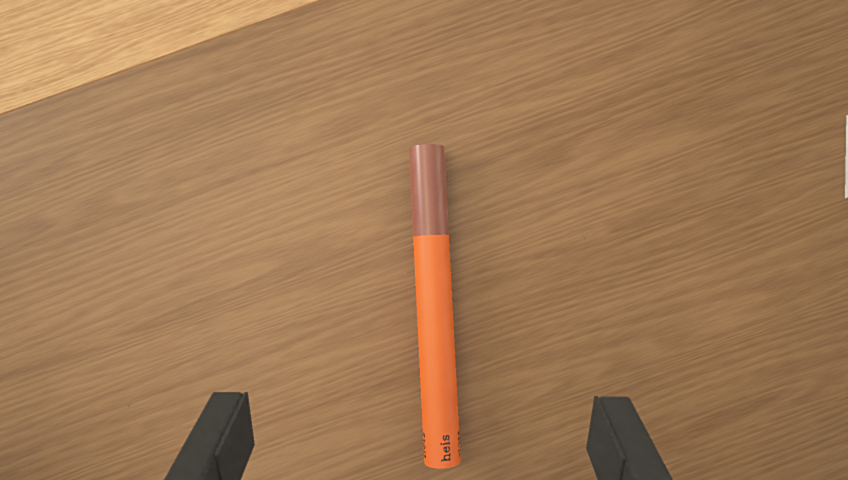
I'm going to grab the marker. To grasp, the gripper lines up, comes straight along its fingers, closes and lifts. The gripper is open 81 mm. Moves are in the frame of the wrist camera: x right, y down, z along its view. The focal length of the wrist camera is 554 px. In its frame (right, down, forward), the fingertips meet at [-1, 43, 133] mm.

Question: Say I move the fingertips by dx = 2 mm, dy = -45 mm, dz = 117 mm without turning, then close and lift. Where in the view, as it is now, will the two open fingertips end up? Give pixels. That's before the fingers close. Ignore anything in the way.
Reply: [335, 234] and [515, 236]

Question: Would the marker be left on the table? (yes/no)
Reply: no

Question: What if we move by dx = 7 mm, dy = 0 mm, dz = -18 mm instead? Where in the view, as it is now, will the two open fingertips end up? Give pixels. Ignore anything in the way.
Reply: [260, 446] and [651, 451]

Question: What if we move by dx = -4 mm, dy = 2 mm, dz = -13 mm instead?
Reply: [216, 448] and [590, 452]

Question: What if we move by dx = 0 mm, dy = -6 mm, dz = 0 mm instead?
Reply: [251, 394] and [589, 398]
